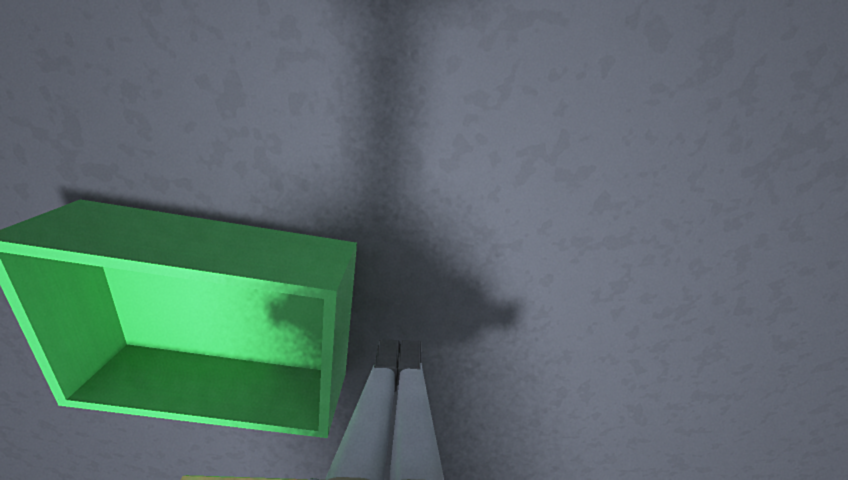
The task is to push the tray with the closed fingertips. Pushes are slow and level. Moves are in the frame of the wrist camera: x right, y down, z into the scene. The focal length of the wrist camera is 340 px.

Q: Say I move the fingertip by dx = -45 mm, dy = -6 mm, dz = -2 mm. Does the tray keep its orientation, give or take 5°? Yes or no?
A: Yes
